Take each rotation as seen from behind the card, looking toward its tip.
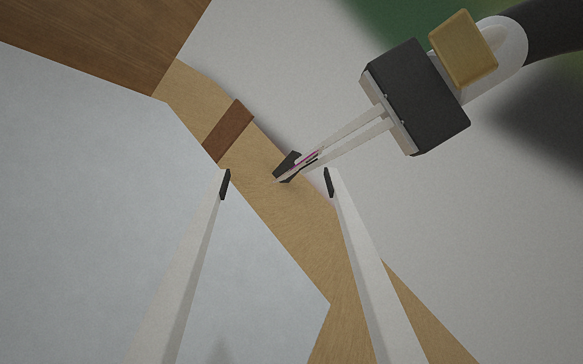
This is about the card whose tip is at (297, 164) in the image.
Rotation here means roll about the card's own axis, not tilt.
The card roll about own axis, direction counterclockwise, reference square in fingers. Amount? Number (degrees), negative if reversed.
-4
